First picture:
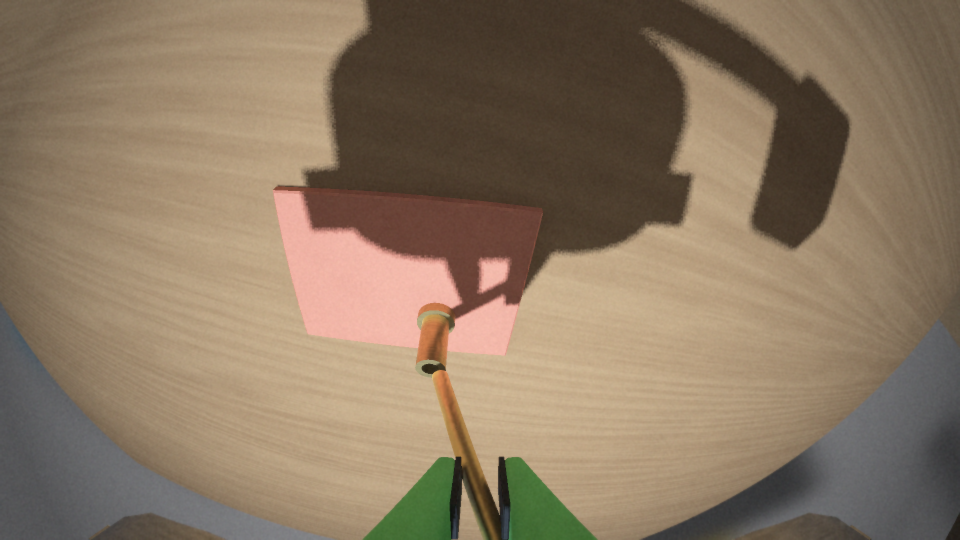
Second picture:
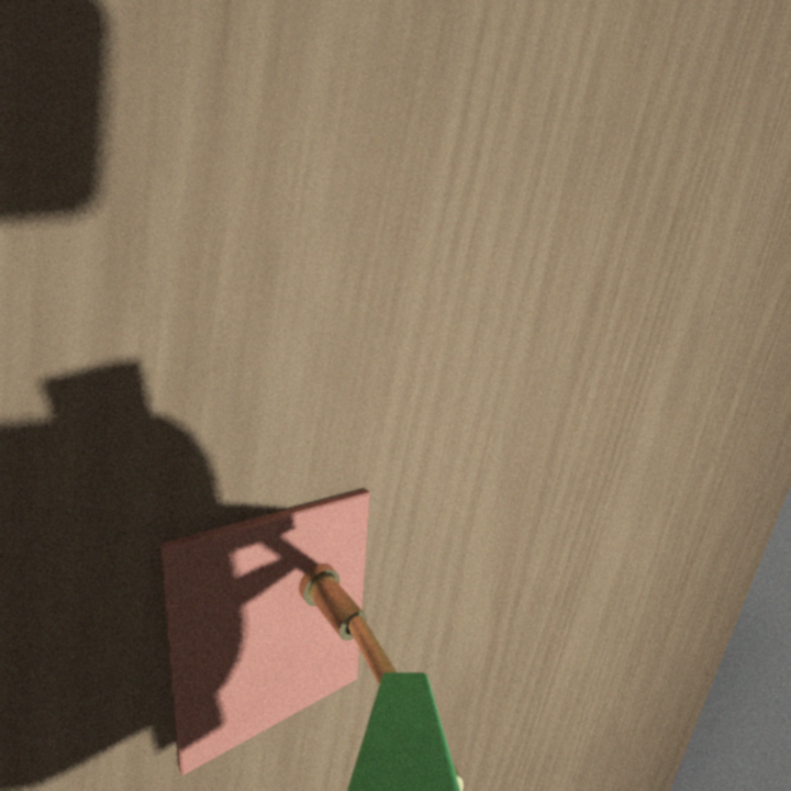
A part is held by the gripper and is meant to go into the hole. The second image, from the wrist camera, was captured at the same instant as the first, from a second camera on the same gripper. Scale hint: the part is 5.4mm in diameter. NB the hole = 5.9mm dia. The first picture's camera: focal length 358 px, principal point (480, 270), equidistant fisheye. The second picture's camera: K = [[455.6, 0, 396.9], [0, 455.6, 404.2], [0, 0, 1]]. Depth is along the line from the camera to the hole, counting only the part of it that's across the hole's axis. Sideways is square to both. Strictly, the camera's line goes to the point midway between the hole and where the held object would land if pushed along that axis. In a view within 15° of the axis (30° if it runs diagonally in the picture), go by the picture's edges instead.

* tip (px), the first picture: (439, 376)
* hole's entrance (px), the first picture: (430, 369)
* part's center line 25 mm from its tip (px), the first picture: (457, 432)
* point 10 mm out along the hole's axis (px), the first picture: (427, 394)
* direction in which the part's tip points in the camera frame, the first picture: [-0.28, -0.39, 0.88]
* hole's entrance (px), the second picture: (353, 626)
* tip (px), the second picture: (357, 624)
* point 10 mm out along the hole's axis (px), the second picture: (370, 647)
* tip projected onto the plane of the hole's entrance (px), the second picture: (352, 618)
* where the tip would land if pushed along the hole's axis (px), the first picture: (440, 368)

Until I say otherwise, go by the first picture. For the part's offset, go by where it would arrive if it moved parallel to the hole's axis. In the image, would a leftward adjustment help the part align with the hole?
Yes

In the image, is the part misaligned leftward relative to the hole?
No

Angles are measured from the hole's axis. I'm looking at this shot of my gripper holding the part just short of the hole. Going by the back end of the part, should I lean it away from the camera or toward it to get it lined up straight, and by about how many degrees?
Away from the camera, 16°

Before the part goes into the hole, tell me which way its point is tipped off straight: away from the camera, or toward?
Away
